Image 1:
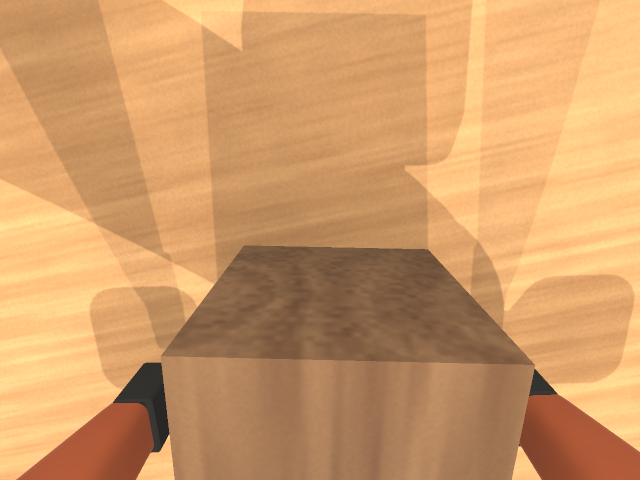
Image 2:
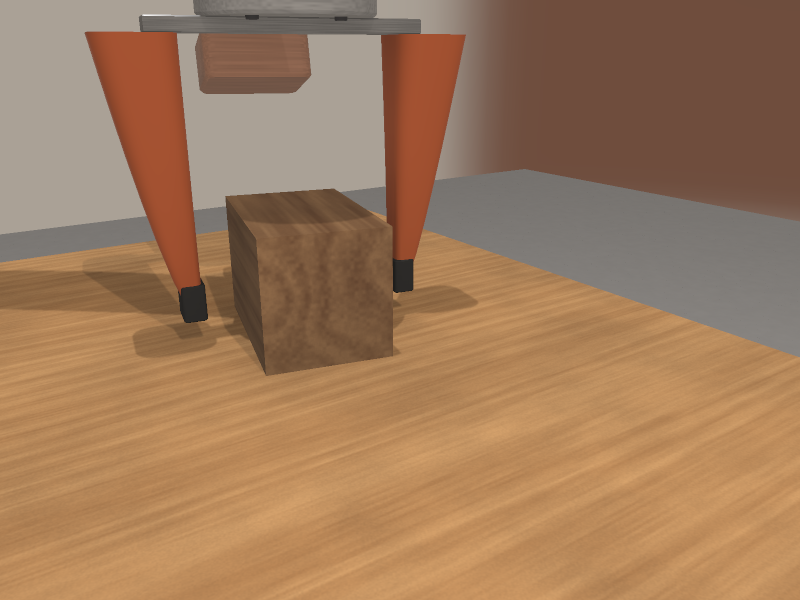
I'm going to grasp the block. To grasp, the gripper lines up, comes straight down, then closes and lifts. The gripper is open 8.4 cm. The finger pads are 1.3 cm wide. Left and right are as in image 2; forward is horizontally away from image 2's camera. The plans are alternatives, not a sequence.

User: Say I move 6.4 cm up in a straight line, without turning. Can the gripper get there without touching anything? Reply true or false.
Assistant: true

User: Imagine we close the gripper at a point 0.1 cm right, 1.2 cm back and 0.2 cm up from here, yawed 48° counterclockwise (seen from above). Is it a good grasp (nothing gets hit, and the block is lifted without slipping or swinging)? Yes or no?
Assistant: No

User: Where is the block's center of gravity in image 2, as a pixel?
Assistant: (304, 271)
